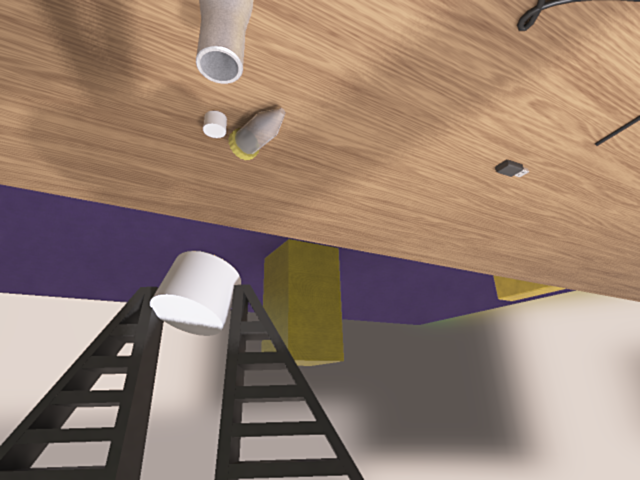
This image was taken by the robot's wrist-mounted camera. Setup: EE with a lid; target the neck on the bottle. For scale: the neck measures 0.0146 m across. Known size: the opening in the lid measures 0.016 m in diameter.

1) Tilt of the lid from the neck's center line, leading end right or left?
right
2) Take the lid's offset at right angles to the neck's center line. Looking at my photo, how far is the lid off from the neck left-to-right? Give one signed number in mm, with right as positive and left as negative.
+3 mm
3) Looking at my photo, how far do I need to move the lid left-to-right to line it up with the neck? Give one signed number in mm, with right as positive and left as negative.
-3 mm
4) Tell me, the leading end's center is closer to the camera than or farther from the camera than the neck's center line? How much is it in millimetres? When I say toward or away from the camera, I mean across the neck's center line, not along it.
9 mm farther
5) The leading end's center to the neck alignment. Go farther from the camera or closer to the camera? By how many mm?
9 mm closer
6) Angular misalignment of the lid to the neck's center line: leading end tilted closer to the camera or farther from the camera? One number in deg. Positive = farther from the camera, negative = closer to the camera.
15.7
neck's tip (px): (219, 66)
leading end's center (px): (208, 273)
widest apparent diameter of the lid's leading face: 69 px
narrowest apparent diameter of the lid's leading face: 35 px
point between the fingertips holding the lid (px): (199, 291)
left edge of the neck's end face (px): (195, 61)
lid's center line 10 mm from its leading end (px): (193, 303)
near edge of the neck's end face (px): (221, 48)
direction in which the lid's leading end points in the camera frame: [0.20, -0.72, 0.66]
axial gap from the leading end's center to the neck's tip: 66 mm
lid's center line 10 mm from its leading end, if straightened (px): (205, 309)
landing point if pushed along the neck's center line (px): (225, 88)
